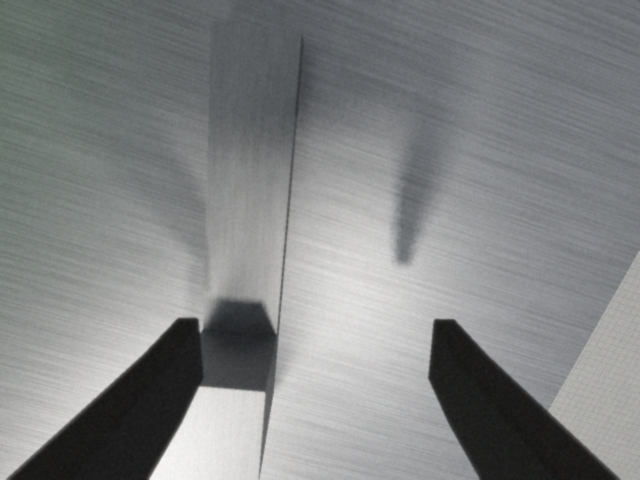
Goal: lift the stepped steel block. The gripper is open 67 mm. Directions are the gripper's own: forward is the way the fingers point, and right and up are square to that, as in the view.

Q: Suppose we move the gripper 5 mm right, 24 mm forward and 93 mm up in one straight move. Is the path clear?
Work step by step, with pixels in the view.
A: Path of the gripper's tip: (316, 349) to (334, 18)
Height above the table: 48 mm to 24 mm
Nothing is in the way.
Answer: Yes.
